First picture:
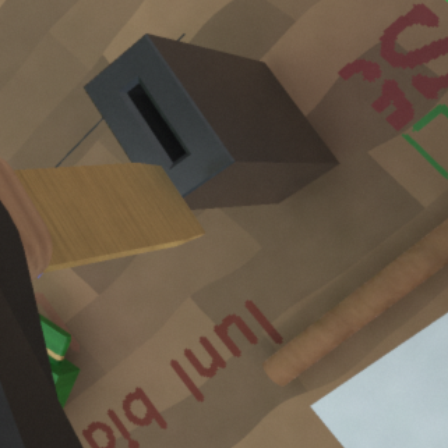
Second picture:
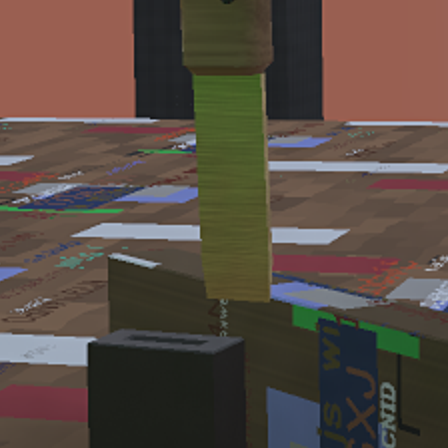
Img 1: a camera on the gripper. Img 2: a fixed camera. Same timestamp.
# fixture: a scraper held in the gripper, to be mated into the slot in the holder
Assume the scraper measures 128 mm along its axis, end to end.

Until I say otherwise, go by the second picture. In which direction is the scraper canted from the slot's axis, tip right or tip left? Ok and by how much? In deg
right, 1.5°

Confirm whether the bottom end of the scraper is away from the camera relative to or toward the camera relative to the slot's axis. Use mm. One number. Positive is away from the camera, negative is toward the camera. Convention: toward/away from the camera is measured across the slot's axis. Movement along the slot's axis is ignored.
-6.9

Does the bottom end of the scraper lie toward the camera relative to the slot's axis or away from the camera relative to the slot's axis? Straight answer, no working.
toward

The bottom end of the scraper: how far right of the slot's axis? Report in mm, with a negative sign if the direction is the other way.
14.8

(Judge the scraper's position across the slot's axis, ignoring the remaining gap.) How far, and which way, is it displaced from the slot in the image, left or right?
14.8 mm right

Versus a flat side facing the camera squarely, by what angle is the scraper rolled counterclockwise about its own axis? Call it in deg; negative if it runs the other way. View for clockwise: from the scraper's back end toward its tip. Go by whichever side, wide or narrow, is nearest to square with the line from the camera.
-23.6

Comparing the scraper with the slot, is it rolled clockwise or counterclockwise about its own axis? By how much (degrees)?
counterclockwise, 0.6°

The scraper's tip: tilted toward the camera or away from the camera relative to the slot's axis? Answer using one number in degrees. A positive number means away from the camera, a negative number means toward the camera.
3.5

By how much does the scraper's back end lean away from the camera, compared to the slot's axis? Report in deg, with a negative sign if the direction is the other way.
-3.5

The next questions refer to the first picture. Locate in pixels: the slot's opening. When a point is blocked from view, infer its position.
(153, 122)

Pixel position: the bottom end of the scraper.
(180, 200)

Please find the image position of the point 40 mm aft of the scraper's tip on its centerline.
(34, 219)

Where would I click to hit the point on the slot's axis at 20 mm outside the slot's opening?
(97, 117)

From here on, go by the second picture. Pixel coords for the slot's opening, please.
(165, 340)

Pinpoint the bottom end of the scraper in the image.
(238, 299)

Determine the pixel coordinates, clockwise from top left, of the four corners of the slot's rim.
(127, 338), (134, 336), (203, 341), (197, 344)

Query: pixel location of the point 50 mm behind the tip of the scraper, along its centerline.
(227, 50)

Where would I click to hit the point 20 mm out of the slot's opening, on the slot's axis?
(163, 242)

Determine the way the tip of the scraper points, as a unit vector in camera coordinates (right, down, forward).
[0.05, 0.99, 0.12]

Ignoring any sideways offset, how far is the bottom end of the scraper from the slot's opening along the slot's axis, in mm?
9.3 mm

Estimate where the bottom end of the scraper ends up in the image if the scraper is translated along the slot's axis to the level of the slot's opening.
(239, 345)

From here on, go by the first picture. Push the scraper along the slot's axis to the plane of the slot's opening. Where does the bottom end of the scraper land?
(204, 199)

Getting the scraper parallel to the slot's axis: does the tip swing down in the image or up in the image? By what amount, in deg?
down, 2.3°
